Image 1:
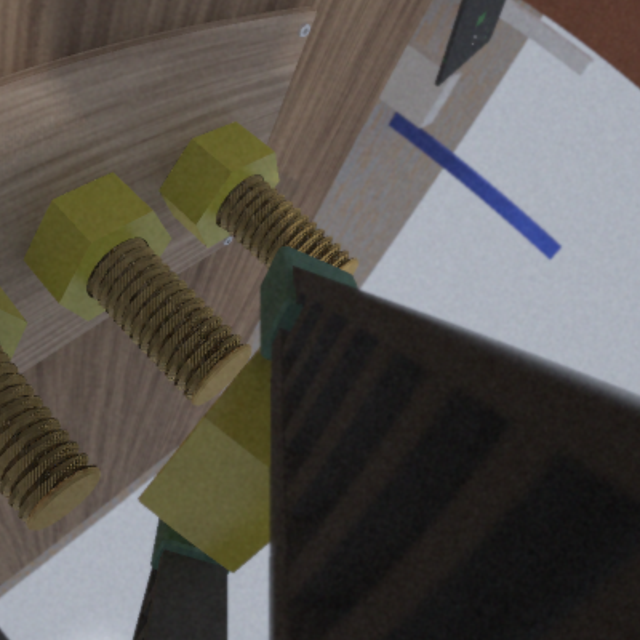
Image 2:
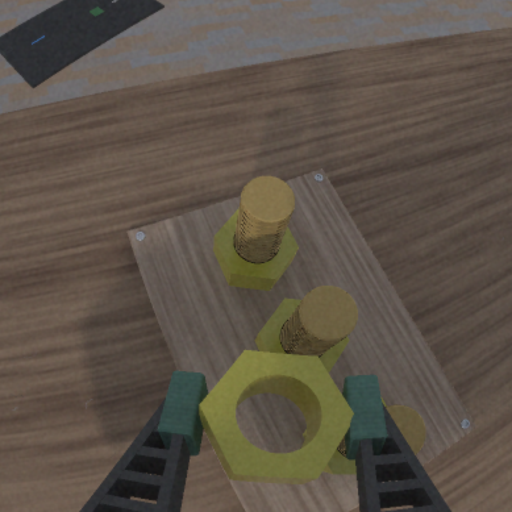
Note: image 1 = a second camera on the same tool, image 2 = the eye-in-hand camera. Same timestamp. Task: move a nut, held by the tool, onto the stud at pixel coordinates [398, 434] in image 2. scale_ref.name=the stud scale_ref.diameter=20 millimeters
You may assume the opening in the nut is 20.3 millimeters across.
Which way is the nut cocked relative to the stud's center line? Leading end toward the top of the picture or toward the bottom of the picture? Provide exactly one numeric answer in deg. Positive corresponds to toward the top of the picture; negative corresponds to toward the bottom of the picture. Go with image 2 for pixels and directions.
-12
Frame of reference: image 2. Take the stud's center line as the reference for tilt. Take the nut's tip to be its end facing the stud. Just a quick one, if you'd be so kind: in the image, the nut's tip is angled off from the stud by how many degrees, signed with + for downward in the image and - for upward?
+12°
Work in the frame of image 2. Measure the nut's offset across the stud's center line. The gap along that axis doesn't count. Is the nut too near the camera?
Yes
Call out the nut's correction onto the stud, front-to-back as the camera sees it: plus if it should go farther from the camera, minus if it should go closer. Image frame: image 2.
+41.0 mm
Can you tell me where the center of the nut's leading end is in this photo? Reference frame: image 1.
(211, 408)
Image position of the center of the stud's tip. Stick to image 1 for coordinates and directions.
(66, 502)
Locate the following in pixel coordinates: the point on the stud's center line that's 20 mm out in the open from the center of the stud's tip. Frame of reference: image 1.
(134, 577)
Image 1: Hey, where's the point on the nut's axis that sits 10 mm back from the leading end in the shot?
(262, 449)
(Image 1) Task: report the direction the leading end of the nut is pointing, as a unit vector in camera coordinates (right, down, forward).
[-0.78, -0.62, 0.05]
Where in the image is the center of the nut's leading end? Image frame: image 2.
(269, 427)
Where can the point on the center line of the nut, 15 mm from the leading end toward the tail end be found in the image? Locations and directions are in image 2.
(277, 415)
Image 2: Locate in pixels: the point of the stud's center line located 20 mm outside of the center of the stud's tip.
(427, 431)
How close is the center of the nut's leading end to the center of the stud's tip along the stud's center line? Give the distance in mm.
10.5 mm
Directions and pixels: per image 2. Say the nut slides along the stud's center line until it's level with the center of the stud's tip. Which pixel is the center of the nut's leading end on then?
(264, 427)
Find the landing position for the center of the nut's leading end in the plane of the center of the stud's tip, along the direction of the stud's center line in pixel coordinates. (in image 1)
(165, 361)
